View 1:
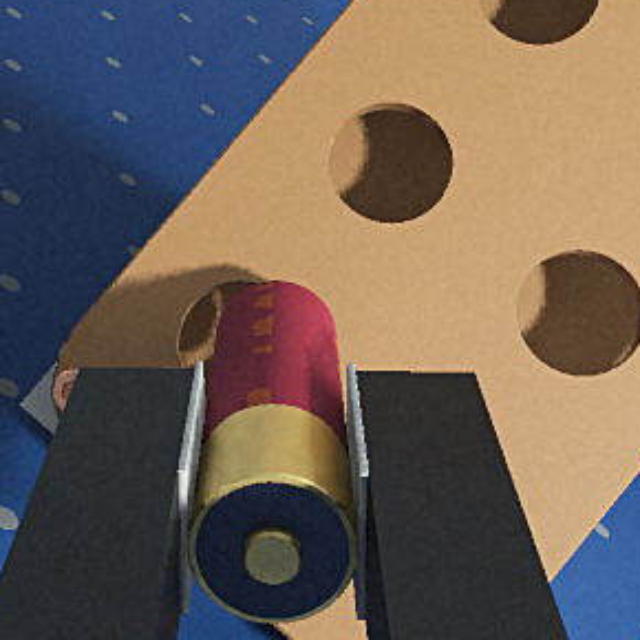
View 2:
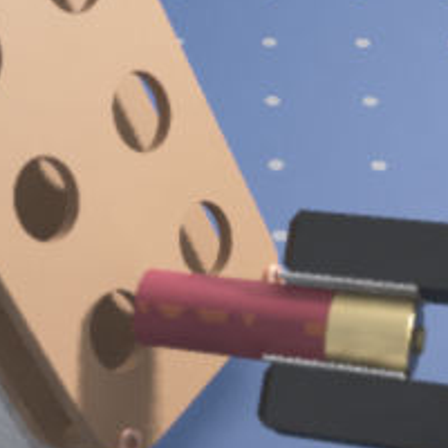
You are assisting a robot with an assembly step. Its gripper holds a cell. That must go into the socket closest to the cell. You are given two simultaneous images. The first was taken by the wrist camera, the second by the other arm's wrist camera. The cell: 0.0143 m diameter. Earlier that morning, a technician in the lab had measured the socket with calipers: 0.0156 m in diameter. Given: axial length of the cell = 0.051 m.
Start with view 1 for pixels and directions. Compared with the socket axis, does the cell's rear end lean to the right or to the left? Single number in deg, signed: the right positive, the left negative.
-1
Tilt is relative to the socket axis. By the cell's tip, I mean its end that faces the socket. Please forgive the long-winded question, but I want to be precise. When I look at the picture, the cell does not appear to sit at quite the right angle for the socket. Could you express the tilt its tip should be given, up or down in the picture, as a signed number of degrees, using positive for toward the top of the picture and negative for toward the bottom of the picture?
-26°
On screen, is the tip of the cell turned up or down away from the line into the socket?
up
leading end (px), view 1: (276, 336)
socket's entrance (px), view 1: (239, 342)
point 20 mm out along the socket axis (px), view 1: (235, 328)
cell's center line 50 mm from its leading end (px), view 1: (272, 552)
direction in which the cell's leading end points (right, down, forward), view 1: [0.09, -0.30, 0.95]
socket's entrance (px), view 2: (120, 330)
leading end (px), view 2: (145, 306)
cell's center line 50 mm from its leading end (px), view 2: (416, 340)
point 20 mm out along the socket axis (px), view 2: (197, 332)
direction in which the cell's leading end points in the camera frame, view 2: [-0.93, -0.13, 0.35]
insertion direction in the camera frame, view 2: [-0.69, -0.03, 0.72]
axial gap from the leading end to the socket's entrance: 6.1 mm
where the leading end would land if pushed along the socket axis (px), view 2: (122, 306)
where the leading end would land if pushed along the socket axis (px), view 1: (276, 340)
